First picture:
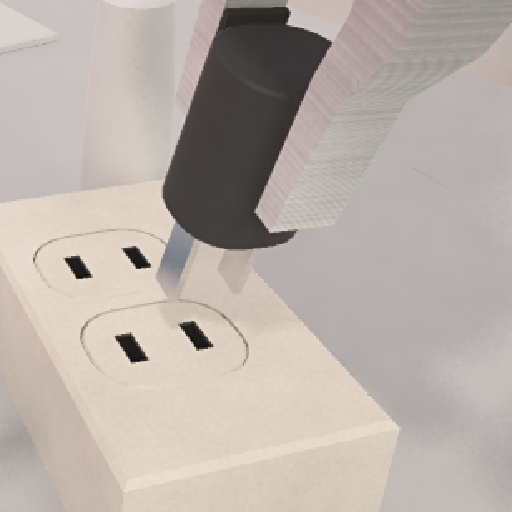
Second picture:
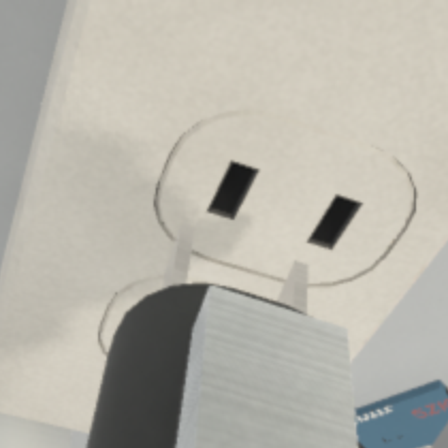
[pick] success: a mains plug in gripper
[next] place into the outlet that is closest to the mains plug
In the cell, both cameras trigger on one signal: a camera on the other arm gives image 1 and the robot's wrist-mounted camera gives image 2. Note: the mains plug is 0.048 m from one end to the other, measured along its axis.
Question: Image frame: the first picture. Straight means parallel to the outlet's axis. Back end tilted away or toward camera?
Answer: toward
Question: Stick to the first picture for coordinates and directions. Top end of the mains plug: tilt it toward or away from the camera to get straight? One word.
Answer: away
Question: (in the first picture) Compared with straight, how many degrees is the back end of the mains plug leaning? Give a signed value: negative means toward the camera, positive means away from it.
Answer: -8.2°
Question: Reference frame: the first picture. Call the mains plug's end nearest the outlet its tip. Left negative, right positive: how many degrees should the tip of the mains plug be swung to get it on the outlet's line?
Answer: 11.1°
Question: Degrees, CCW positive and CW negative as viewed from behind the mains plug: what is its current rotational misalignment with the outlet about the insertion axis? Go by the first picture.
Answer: 2.6°
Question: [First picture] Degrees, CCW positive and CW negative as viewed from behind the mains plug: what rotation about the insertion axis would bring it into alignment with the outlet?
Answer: -2.6°
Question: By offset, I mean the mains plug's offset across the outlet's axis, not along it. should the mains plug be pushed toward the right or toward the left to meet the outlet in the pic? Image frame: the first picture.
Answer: toward the left
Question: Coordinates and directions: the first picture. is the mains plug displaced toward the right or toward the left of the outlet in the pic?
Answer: toward the right
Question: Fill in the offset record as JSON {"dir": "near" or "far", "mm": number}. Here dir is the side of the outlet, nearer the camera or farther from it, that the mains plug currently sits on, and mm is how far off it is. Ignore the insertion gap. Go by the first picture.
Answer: {"dir": "far", "mm": 2.5}
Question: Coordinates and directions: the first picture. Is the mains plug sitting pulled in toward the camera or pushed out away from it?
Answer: Pushed out away from the camera, 2.5 mm.
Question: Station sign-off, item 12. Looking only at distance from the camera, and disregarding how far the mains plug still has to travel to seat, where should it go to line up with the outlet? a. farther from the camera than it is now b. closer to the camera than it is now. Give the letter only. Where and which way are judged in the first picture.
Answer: b
